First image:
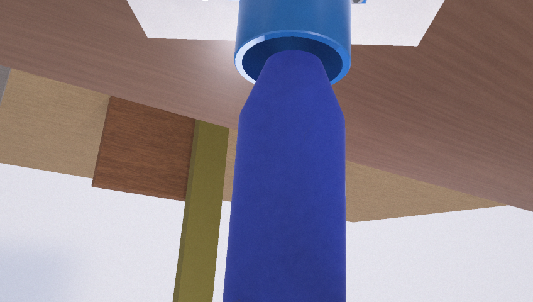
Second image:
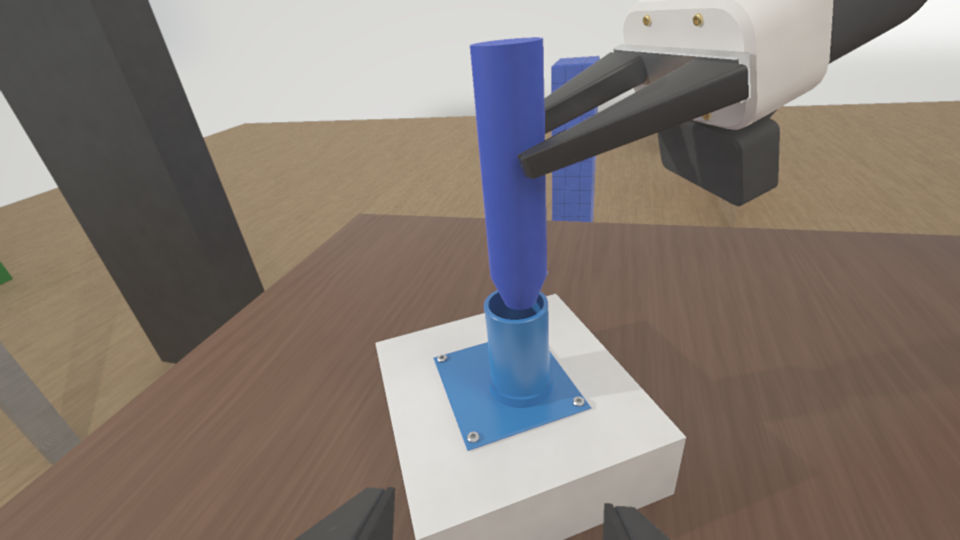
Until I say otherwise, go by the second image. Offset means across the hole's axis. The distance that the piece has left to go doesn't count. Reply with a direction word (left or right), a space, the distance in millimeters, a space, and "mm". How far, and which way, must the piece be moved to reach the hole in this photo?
left 2 mm

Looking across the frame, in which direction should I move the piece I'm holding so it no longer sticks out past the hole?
To the left.

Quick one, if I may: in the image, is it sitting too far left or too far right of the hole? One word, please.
right
